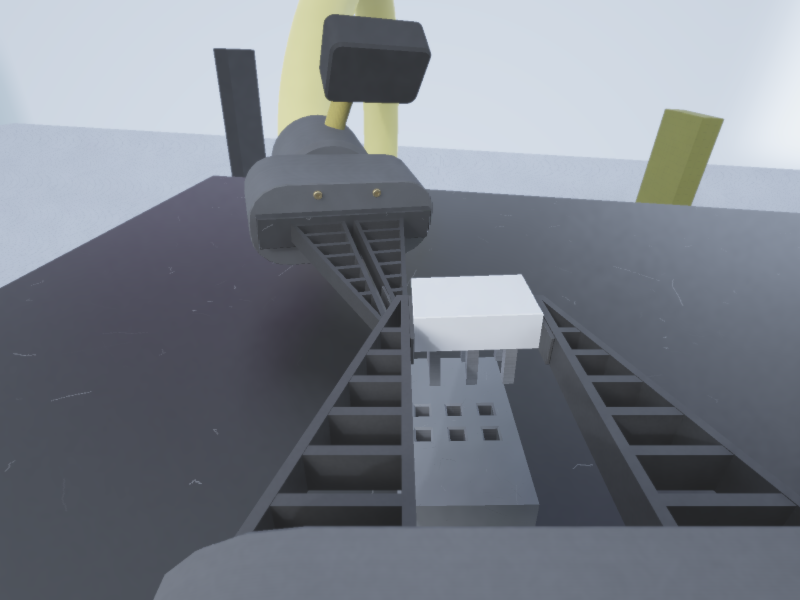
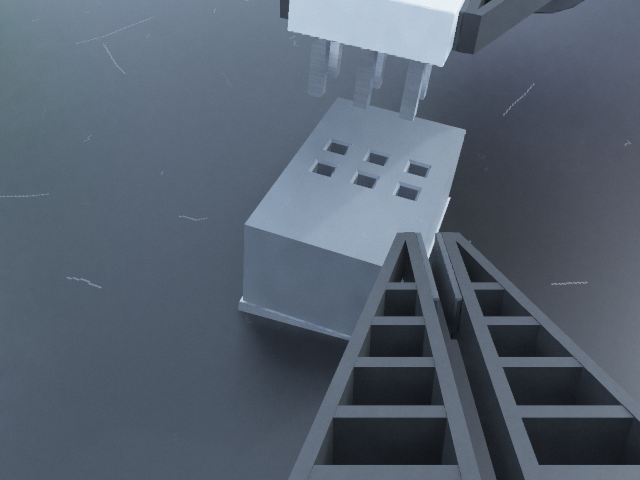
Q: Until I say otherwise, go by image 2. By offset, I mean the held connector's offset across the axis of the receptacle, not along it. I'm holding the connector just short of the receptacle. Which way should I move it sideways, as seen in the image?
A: Right.

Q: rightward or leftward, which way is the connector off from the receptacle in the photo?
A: leftward
